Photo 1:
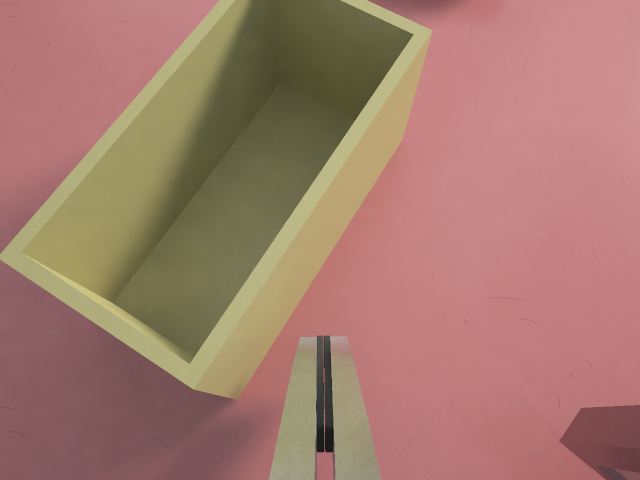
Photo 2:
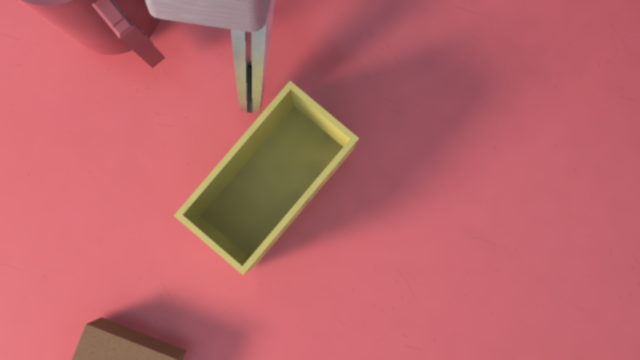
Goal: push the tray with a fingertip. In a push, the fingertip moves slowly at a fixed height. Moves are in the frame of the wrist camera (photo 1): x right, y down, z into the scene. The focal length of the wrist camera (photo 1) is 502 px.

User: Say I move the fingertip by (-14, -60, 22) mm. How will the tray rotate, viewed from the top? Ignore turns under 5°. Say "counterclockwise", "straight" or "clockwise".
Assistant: counterclockwise

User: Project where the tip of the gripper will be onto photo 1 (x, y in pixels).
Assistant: (285, 165)

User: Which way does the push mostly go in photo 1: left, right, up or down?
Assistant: up

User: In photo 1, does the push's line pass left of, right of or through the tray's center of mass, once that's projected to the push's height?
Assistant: Right of it

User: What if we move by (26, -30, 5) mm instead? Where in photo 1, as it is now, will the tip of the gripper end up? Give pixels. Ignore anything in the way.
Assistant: (404, 248)
